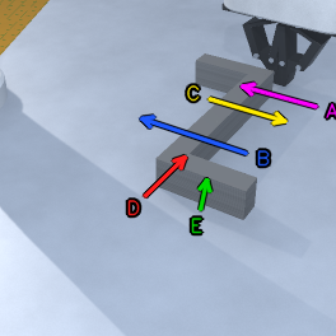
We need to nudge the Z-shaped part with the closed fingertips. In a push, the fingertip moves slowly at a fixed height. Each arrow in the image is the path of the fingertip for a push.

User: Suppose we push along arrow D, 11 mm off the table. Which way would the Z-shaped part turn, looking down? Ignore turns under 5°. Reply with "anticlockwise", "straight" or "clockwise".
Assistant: straight
